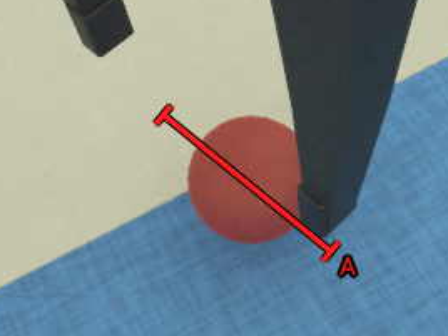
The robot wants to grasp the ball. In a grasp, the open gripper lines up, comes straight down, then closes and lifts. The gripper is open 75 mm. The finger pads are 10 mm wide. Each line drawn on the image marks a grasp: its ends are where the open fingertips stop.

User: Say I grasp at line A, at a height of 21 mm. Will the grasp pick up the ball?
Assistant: Yes
